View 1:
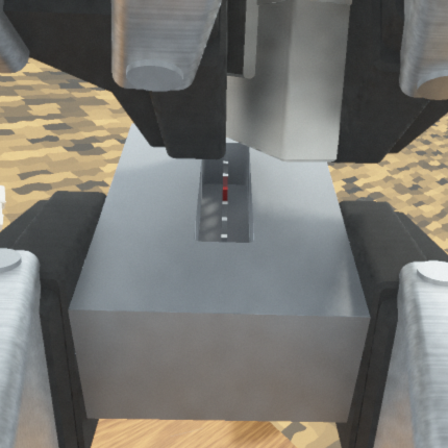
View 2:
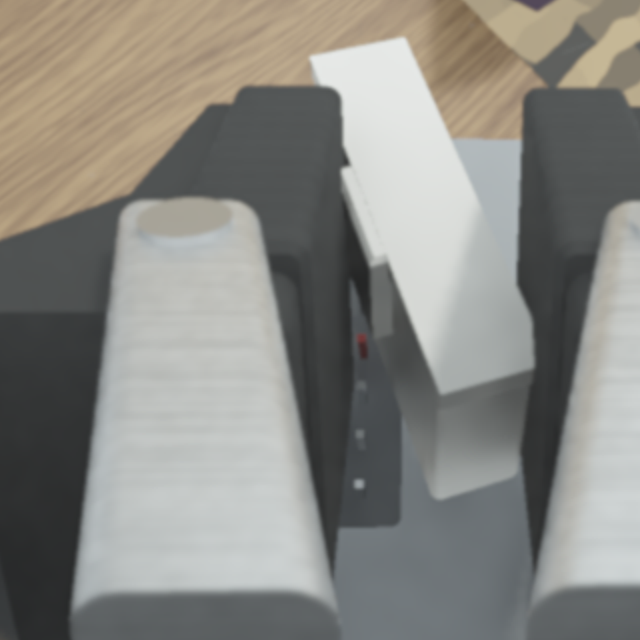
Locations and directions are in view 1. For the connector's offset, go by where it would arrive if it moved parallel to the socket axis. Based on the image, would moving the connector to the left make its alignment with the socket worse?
No
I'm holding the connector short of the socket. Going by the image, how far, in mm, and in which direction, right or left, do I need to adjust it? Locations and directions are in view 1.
4.8 mm, left
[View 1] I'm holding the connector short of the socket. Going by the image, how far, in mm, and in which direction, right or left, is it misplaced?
4.8 mm, right
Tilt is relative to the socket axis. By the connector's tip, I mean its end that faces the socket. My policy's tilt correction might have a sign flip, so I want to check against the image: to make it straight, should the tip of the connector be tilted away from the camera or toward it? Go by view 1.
The tip should be tilted away from the camera.
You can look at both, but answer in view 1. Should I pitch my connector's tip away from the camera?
Yes.
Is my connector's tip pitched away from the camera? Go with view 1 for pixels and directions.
No.
